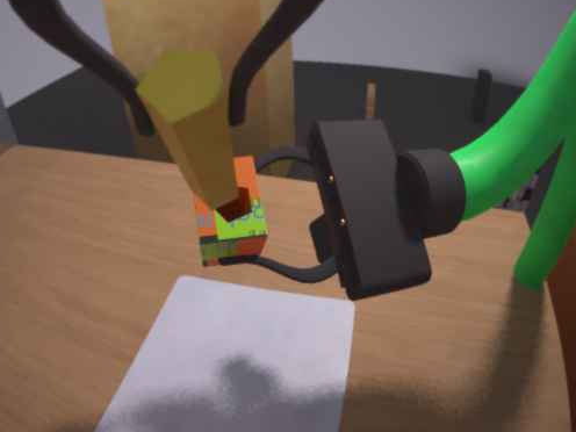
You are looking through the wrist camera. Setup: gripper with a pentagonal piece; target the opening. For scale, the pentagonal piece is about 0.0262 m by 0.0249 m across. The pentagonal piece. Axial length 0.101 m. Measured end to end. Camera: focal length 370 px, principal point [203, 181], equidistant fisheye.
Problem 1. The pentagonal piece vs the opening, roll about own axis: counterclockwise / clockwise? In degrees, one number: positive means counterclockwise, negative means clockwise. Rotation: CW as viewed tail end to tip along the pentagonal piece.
0
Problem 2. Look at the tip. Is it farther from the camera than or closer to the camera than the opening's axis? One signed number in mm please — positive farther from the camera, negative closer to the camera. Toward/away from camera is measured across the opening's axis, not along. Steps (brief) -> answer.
Tip at [216, 186], opening at [232, 202]
Gap along the axis ≈ 29.2 mm
Pushed straight in, it lands at [216, 207]
Its miss has a component of 5.5 px closer to the camera
Scale that way ≈ 1.51 px/mm
Offset = 5.5 / 1.51 = 3.6 mm
=> -3.6
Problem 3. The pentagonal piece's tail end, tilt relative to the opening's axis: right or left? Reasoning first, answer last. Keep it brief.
Tip at [216, 186]
50 mm back along its center line: [204, 150]
If it were straight, that would be at [215, 133]
The difference has a component of 9.9 px left
At about 2.42 px/mm, that's 9.9 / 2.42 = 4.1 mm
Its tail end leans asin(4.1 / 50) = 5° that way, so its tip points right
=> Left
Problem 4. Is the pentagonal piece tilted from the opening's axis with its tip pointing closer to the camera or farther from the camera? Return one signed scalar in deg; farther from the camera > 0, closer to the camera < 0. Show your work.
Tip at [216, 186]
50 mm back along its center line: [204, 150]
If it were straight, that would be at [215, 133]
The difference has a component of 15.6 px closer to the camera
At about 2.03 px/mm, that's 15.6 / 2.03 = 7.7 mm
Its tail end leans asin(7.7 / 50) = 9° that way, so its tip points farther from the camera
=> 9
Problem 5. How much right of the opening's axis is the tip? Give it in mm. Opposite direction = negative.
-9.5
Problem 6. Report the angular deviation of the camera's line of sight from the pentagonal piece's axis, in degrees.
18
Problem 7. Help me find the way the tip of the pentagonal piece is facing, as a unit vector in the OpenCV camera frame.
[0.13, 0.31, 0.94]
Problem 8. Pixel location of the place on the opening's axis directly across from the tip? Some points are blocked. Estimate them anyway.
[234, 180]
